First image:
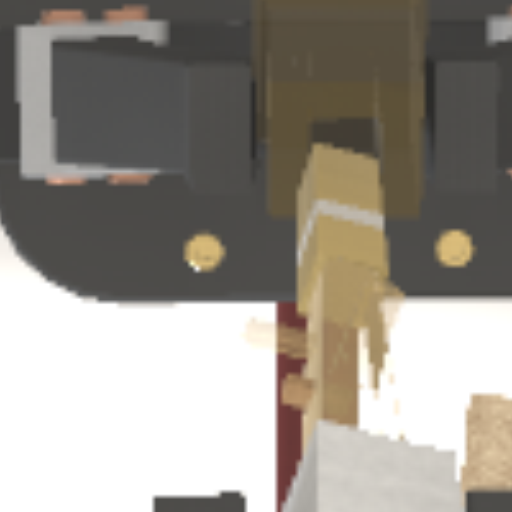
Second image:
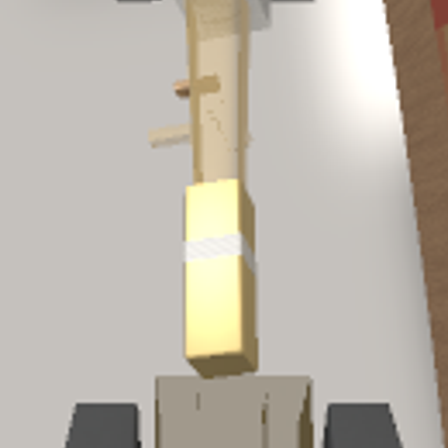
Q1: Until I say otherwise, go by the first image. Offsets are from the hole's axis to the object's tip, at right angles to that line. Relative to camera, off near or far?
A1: Far
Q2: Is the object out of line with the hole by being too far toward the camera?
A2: No
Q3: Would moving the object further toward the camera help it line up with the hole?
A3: Yes
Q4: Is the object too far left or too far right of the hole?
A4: left
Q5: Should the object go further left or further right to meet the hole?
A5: right
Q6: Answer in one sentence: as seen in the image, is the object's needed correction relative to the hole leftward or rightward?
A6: Its needed correction is rightward.
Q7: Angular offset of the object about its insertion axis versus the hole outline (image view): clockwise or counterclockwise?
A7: clockwise
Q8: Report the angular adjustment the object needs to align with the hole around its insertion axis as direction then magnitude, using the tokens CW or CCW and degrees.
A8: CCW 17
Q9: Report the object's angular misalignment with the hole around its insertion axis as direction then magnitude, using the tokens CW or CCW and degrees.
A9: CW 17
